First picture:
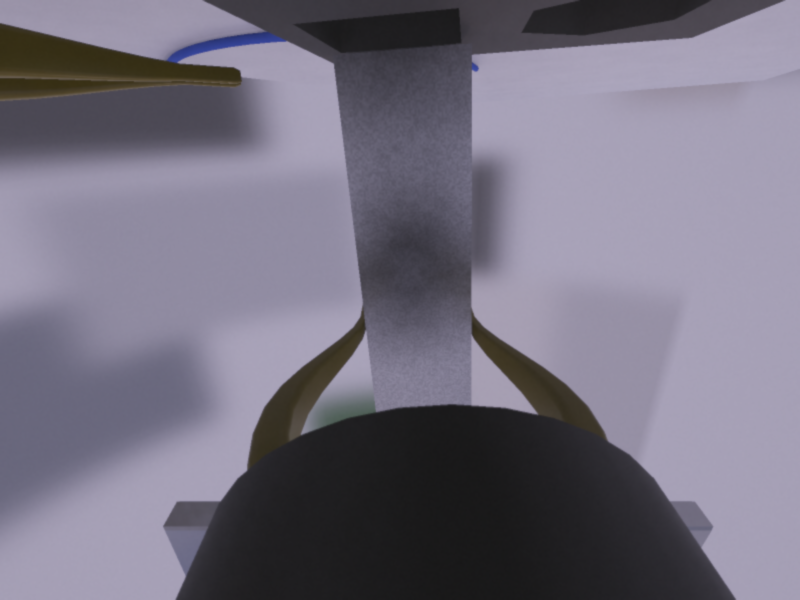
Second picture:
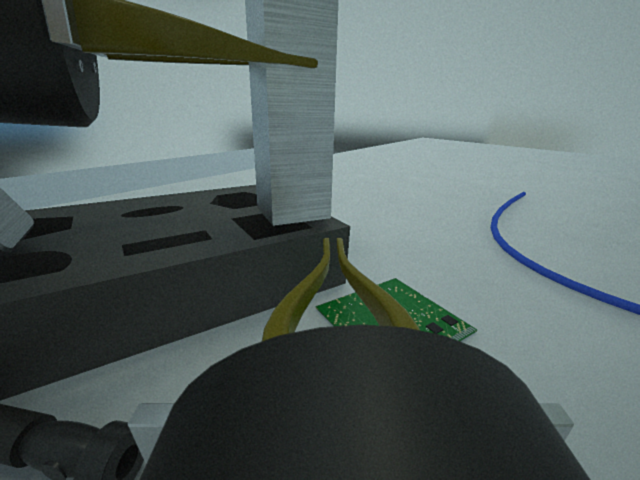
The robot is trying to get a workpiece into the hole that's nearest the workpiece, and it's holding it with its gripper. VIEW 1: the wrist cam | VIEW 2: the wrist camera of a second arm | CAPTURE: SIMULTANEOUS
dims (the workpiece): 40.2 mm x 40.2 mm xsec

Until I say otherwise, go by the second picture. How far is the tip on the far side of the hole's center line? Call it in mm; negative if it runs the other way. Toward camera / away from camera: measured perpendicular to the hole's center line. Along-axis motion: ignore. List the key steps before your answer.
The second picture: tip at (292, 212), hole at (271, 223)
The first picture: tip at (401, 61), hole at (388, 35)
Let g be the gap along the axis, d the offset away from the second picture's camera, and s the offset to the right in the second picture
s ≈ 14.8 mm
In the second picture it looks 7.0 mm out along the axis: 0.93 g + 0.36 d - 0.01 s = 7.0
In the first picture it looks 3.9 mm across the axis (right is positive): 0.96 d - 0.29 s = 3.9
Solving: g = 4.4 mm, d = 8.5 mm
Final answer: 8.5
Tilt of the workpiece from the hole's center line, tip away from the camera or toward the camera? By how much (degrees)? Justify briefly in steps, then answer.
If it were straight, the workpiece would be seen about 71° from end-on
It's seen about 72° from end-on
Its rear end leans 72 - 71 = 1° away from the camera, so its tip points toward the camera
Final answer: toward, 1°
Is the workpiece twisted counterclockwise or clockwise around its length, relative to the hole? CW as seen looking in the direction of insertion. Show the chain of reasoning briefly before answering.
Across its tip, its midline runs from (264, 215) to (318, 209)
Matched to the hole, that would run from (266, 217) to (316, 208)
So it's rolled about 9° clockwise
Final answer: clockwise
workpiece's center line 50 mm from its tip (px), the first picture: (410, 211)
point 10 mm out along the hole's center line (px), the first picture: (390, 74)
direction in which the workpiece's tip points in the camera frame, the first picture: [-0.07, -0.92, -0.40]
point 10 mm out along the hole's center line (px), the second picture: (270, 209)
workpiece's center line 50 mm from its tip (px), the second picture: (291, 137)
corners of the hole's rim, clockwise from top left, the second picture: (230, 218), (284, 209), (313, 227), (254, 240)
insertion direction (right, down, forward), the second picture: [-0.04, 0.91, 0.41]
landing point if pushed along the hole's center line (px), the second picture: (292, 218)
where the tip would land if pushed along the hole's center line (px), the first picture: (400, 46)
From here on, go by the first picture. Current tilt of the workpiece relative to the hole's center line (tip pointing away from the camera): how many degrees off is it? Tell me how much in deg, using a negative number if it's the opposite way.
0
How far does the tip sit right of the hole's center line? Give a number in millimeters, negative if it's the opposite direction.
3.7
